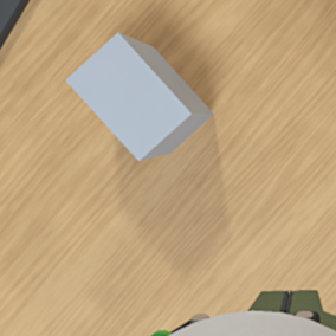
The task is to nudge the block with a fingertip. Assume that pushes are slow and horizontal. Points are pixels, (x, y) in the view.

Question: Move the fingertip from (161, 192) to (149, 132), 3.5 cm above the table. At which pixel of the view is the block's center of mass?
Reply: (146, 98)

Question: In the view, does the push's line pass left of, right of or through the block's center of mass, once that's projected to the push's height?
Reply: Through it

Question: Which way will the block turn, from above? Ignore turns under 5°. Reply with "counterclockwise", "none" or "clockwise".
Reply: none
